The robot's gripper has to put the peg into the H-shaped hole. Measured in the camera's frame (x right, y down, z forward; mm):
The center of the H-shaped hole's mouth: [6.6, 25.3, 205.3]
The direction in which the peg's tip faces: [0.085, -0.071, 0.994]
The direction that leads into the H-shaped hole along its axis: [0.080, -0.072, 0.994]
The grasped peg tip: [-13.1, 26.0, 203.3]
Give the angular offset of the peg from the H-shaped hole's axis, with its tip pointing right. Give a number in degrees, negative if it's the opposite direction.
0

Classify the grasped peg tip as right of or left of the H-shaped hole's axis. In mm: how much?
left, 19.4 mm

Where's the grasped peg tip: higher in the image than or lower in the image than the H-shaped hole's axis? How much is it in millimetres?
lower, 0.6 mm
